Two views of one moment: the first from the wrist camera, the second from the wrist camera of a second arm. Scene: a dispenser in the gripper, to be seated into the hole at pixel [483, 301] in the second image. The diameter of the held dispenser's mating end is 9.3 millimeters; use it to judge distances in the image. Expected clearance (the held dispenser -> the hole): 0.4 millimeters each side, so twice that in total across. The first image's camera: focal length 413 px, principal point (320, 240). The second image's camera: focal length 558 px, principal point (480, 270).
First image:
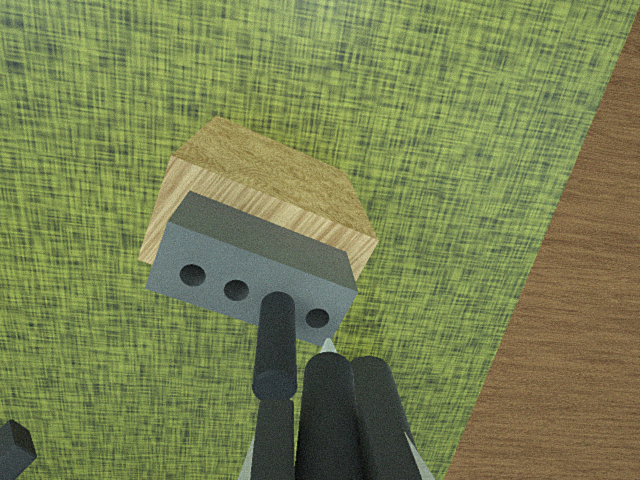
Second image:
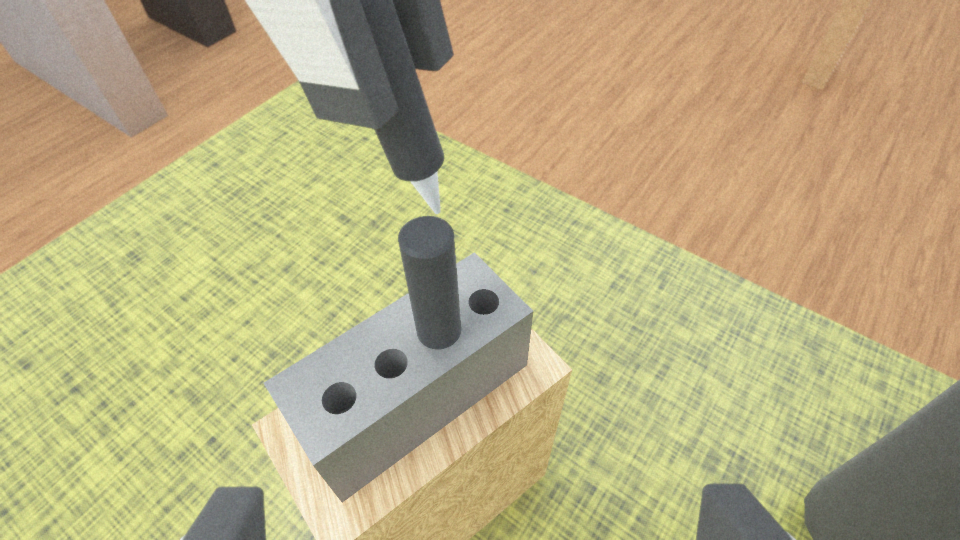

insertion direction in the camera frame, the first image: [-0.07, -0.41, 0.91]
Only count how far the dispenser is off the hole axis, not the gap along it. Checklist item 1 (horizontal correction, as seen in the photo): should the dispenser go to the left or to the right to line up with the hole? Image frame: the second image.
Right
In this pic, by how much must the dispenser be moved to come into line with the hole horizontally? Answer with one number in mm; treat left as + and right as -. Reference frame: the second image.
-12 mm
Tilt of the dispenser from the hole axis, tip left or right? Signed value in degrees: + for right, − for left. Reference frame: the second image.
10.9
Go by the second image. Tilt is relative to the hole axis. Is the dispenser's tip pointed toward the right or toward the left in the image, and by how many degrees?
Toward the right, 10.9°
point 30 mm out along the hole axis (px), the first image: (322, 367)
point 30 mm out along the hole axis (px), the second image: (483, 243)
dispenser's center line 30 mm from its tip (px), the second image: (405, 129)
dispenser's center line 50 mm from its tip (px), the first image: (328, 454)
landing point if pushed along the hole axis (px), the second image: (445, 281)
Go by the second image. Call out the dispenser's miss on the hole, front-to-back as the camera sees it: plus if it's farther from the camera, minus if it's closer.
+9 mm
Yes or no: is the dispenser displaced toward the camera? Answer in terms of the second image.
No
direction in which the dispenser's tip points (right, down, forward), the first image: [0.02, -0.26, 0.97]
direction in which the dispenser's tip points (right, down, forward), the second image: [0.20, 0.59, 0.78]
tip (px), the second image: (437, 211)
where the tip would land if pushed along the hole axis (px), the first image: (320, 287)
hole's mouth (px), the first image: (317, 318)
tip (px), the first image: (328, 340)
